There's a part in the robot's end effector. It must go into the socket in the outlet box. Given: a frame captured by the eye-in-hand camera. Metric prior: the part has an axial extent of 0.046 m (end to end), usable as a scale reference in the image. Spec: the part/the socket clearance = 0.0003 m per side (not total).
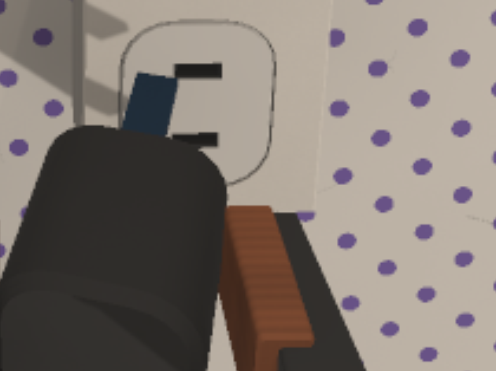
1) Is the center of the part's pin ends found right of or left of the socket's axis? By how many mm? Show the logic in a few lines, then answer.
Tip at [156, 111], socket at [196, 106]
Gap along the axis ≈ 4.6 mm
Pushed straight in, it lands at [153, 93]
Its miss has a component of 38.8 px left
Scale that way ≈ 6.33 px/mm
Offset = 38.8 / 6.33 = 6.1 mm
Answer: 6.1 mm left

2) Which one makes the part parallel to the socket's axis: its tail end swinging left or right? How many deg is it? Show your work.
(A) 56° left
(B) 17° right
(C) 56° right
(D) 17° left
Tip at [156, 111]
30 mm back along its center line: [119, 263]
If it were straight, that would be at [185, 253]
The difference has a component of 68.0 px left
At about 7.81 px/mm, that's 68.0 / 7.81 = 8.7 mm
Its tail end leans asin(8.7 / 30) = 17° that way, so its tip points right
Answer: B

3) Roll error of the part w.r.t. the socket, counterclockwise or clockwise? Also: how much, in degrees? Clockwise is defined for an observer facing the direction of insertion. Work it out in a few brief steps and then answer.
Across its tip, its midline runs from [136, 107] to [177, 114]
Matched to the socket, that would run from [136, 107] to [177, 114]
So it's rolled about 0°
Answer: 0°

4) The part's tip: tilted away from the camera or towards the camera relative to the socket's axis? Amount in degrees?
1° towards

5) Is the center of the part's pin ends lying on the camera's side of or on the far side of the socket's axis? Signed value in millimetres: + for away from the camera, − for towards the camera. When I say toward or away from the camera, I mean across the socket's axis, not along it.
-3.9

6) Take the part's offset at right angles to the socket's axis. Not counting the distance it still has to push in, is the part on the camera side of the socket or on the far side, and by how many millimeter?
On the camera side, 3.9 mm.

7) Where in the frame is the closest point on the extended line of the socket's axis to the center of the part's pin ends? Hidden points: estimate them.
[200, 124]
